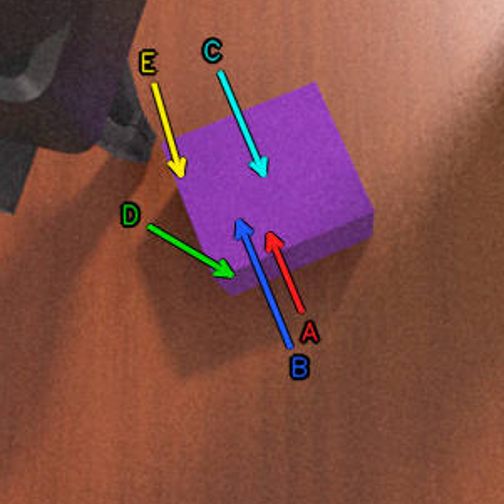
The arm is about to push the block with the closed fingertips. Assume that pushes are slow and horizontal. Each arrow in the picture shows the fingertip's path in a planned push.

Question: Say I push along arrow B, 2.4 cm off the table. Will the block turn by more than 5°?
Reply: Yes
